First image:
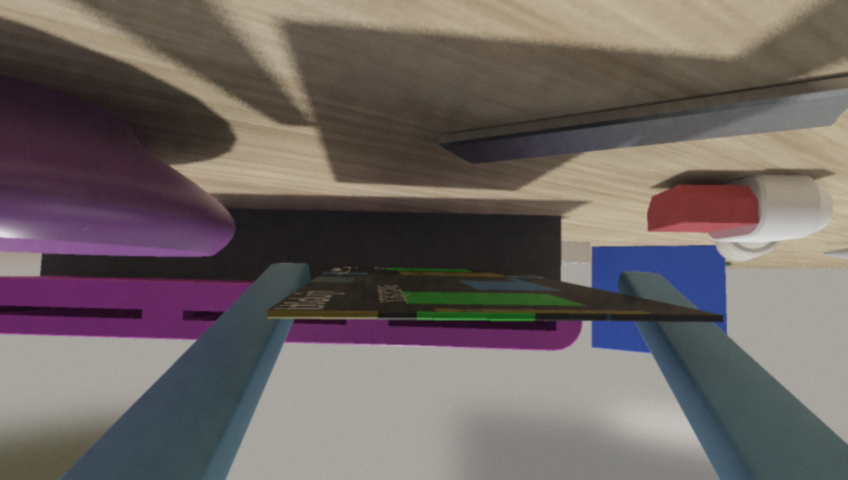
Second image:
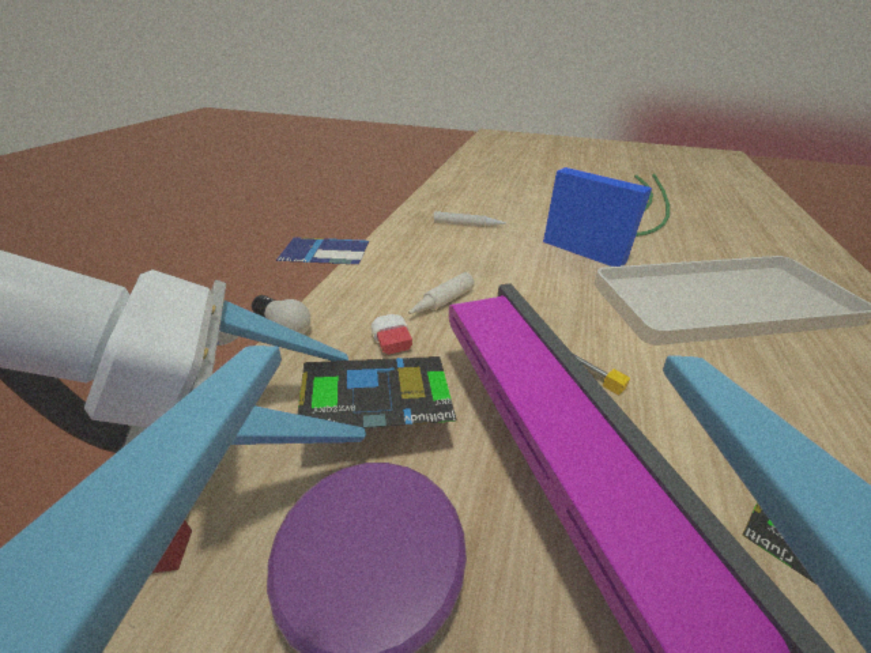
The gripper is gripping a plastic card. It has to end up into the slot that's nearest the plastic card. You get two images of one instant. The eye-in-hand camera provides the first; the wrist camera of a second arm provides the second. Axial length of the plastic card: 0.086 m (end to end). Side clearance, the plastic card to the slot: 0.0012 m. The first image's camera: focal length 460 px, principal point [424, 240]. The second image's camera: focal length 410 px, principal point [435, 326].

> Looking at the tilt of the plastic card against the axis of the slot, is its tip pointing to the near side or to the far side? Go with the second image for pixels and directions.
near side

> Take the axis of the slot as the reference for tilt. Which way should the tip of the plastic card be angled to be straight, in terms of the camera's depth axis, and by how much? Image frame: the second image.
Away from the camera, 3°

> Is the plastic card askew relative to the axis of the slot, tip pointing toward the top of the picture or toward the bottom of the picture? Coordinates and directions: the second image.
down
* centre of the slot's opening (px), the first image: [472, 323]
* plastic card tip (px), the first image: [423, 270]
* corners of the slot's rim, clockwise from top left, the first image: [388, 316], [556, 321], [556, 331], [388, 326]
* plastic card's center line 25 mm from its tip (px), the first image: [435, 276]
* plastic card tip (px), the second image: [447, 386]
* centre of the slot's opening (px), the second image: [467, 342]
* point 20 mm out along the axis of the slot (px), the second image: [437, 348]
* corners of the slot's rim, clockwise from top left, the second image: [452, 314], [486, 370], [485, 374], [452, 318]
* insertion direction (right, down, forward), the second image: [0.95, -0.17, 0.25]
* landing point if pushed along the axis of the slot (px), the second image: [475, 379]
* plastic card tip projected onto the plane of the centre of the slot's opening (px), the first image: [424, 270]

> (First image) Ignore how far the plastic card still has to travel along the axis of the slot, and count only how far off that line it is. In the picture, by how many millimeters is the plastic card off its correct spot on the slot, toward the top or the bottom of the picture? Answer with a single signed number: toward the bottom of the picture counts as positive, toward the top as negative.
-17.7 mm

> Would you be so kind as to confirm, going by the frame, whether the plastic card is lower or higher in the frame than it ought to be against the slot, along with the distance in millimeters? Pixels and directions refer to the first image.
Higher, 17.7 mm
